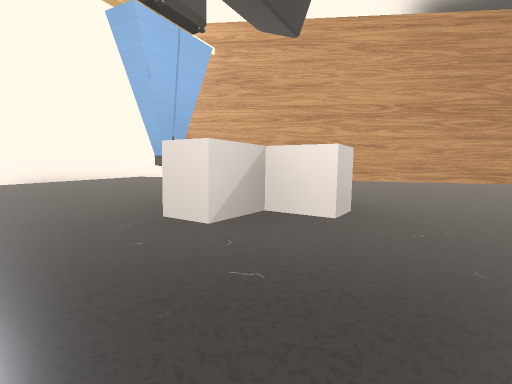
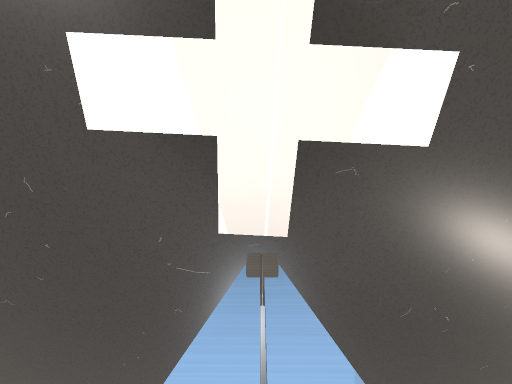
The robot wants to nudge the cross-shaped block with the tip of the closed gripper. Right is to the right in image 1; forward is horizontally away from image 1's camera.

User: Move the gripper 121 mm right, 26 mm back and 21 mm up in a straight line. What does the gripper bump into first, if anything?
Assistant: The cross-shaped block
